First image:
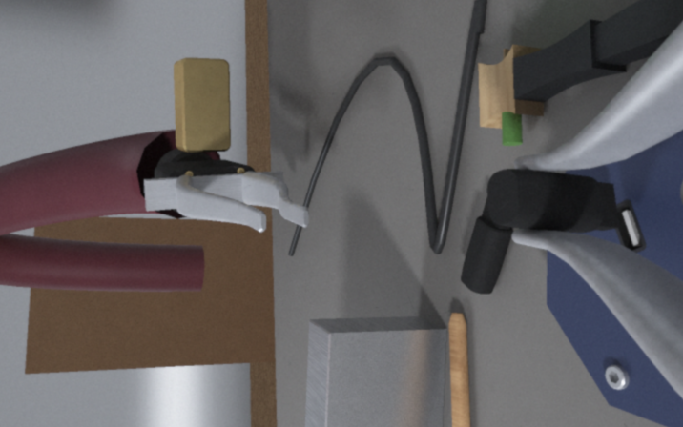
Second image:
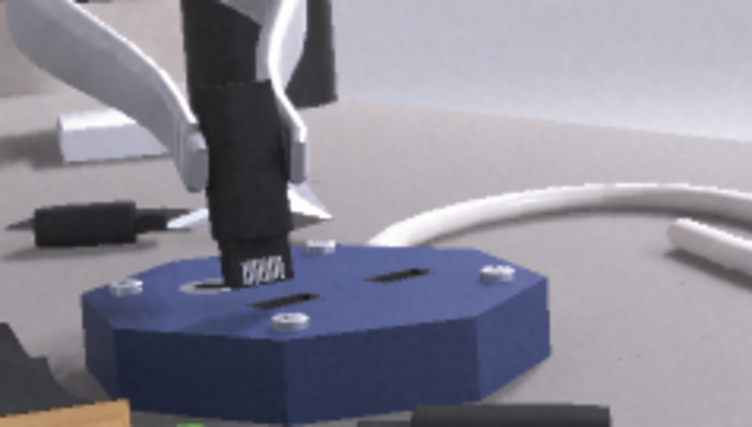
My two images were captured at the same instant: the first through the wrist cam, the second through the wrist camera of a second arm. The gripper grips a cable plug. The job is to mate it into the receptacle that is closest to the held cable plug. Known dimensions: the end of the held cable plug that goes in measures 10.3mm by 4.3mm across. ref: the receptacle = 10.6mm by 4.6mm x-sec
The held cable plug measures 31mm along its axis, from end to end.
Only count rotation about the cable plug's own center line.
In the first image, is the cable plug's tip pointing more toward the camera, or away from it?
away

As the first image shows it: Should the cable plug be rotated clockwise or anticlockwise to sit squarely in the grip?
clockwise

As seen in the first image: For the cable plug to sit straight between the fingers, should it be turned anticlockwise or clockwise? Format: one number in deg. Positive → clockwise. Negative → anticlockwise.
13

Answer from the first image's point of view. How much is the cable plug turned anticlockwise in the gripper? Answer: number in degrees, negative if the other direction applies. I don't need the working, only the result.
13
